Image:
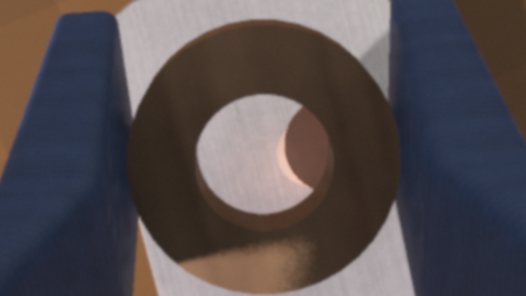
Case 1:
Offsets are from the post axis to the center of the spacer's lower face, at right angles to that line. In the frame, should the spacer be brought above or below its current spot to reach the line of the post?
Above
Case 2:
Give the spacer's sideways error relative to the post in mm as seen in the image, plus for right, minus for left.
-6.4 mm
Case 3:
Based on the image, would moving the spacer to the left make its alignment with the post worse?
Yes
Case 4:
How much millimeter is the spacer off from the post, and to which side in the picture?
6.4 mm to the left
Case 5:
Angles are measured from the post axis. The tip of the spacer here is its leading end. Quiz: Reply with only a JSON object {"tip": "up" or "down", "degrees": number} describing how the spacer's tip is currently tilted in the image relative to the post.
{"tip": "up", "degrees": 12}
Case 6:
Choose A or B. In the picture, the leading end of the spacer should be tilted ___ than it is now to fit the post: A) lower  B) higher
A
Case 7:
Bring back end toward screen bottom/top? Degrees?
Toward screen top, 12°
